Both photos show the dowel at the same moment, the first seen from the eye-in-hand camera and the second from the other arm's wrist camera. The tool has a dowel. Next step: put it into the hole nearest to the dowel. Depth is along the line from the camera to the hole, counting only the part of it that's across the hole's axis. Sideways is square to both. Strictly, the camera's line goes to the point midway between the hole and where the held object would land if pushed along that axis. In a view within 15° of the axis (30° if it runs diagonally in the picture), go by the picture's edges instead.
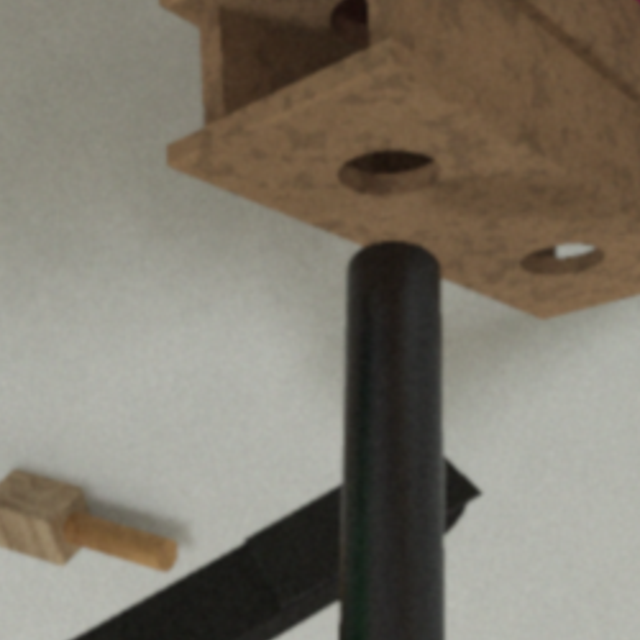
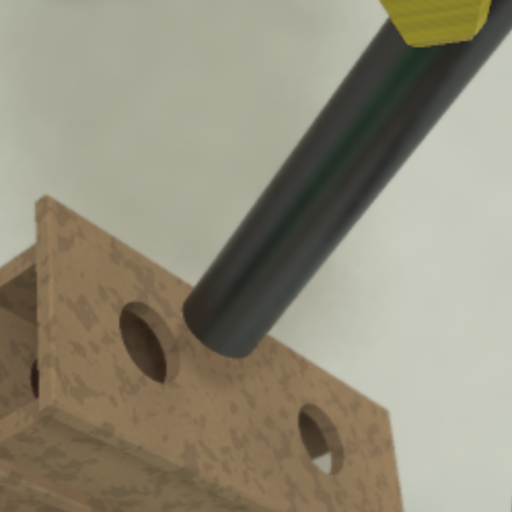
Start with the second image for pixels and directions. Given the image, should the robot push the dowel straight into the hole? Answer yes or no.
No. Tilt the dowel's tail end 19° down in the image and 7° away from the camera, pivoting on its tip. Move the dowel 2.3 mm up in the image. Then push it straight in.
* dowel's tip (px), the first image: (394, 273)
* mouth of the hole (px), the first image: (389, 173)
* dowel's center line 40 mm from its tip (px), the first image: (392, 620)
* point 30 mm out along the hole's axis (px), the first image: (403, 461)
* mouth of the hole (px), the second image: (150, 342)
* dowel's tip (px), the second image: (219, 325)
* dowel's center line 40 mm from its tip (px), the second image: (423, 56)
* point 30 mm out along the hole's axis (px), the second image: (348, 228)
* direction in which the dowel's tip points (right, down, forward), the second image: [-0.50, 0.54, 0.68]
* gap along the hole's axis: 9.5 mm
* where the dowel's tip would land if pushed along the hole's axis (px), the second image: (161, 358)
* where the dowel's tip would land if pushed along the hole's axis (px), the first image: (389, 183)
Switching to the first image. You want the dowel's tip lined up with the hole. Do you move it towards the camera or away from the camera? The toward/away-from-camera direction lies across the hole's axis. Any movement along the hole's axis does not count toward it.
towards
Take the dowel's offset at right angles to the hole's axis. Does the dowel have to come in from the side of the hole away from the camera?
Yes
